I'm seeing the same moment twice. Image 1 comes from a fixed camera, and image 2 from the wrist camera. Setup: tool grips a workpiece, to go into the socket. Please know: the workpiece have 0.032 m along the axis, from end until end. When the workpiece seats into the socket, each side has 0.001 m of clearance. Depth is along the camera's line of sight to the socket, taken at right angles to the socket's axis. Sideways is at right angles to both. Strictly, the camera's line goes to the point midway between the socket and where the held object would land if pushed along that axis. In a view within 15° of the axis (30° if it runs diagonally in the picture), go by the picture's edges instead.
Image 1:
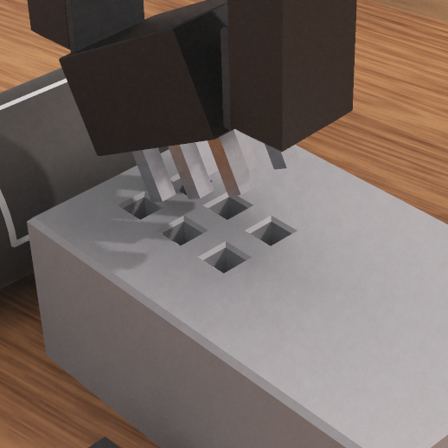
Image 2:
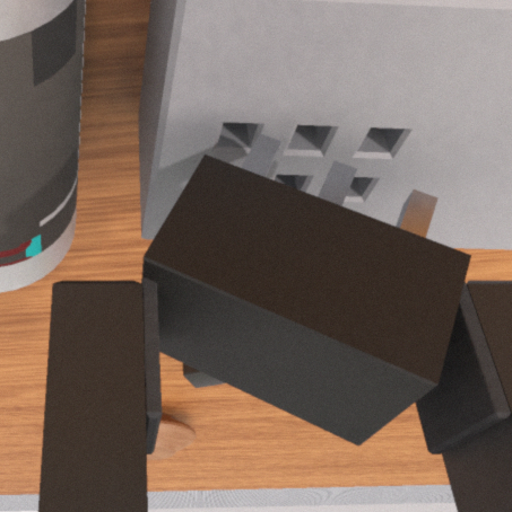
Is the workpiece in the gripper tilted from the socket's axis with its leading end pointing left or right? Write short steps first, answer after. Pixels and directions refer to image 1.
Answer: Leading end at (223, 182)
30 mm back along its center line: (167, 32)
If it were straight, that would be at (219, 39)
The difference has a component of 52.3 px left
At about 5.56 px/mm, that's 52.3 / 5.56 = 9.4 mm
Its tail end leans asin(9.4 / 30) = 18° that way, so its leading end points right
=> Right
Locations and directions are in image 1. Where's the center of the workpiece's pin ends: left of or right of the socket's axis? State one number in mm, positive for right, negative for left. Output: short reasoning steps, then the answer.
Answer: Leading end at (223, 182), socket at (205, 217)
Gap along the axis ≈ 8.6 mm
Pushed straight in, it lands at (225, 219)
Its miss has a component of 19.5 px right
Scale that way ≈ 5.16 px/mm
Offset = 19.5 / 5.16 = 3.8 mm
=> 3.8
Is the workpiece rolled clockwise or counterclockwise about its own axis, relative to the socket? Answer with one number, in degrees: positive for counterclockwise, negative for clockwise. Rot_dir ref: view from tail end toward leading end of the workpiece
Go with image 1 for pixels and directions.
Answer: 3
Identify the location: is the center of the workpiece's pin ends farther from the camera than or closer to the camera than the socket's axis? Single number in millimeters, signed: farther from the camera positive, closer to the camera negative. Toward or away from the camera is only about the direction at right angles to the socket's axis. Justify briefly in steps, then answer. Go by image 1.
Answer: Image 1: leading end at (223, 182), socket at (205, 217)
Image 2: leading end at (329, 197), socket at (298, 165)
Let g be the gap along the axis, d the offset away from image 1's camera, and s the offset to the right in image 1
s ≈ 3.8 mm
In image 1 it looks 6.6 mm out along the axis: 0.82 g + 0.57 d - 0.01 s = 6.6
In image 2 it looks 6.1 mm out along the axis: 0.78 g - 0.57 d - 0.26 s = 6.1
Solving: g = 8.6 mm, d = -0.7 mm
=> -0.7
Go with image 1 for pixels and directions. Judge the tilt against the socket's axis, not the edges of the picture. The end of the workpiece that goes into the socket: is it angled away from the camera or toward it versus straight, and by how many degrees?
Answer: Toward the camera, 21°
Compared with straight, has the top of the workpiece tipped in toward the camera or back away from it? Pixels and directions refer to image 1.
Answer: It has tipped 21 degrees back away from the camera.
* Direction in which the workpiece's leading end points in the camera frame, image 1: [0.36, 0.90, 0.24]
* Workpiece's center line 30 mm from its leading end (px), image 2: (265, 346)
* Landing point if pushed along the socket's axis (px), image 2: (320, 157)
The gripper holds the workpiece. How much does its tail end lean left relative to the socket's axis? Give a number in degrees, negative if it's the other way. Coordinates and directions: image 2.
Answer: 25
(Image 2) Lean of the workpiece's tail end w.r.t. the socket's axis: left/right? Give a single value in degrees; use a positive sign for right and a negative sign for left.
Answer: -25
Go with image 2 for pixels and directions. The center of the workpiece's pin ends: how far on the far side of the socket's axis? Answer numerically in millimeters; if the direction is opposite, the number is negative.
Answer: -0.8
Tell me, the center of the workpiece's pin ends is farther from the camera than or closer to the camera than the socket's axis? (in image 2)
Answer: Closer
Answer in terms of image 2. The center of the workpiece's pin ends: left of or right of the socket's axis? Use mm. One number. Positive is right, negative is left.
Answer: 3.8
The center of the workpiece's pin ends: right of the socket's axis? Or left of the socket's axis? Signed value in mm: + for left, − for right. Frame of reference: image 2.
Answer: -3.8
